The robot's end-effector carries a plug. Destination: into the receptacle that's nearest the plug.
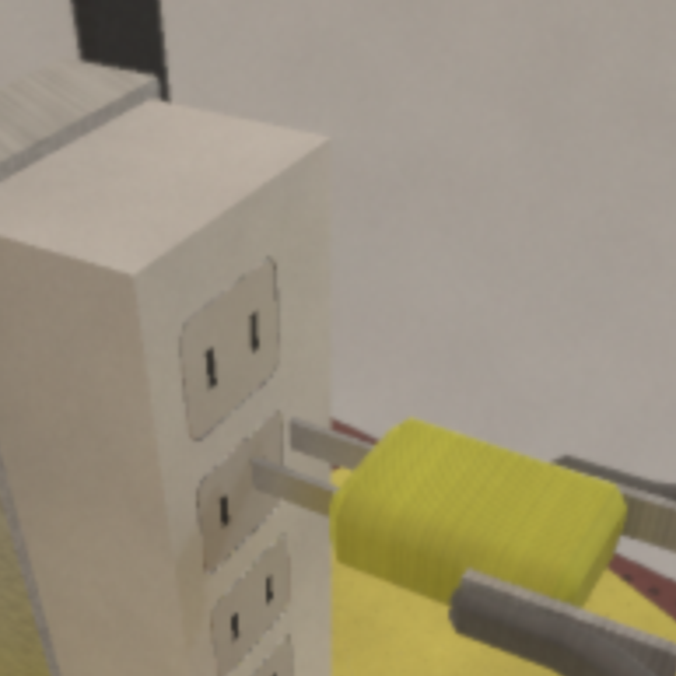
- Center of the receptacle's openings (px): (243, 493)
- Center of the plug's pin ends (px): (272, 452)
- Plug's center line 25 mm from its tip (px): (395, 496)
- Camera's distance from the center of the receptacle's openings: 20.2 cm
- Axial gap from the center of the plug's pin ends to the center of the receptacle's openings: 3.8 mm
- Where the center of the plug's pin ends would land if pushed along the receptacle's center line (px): (254, 445)
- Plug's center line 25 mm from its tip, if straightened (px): (394, 495)
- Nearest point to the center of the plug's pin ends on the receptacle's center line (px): (260, 499)
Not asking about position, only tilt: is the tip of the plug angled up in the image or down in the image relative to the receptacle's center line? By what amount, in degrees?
0.5° up
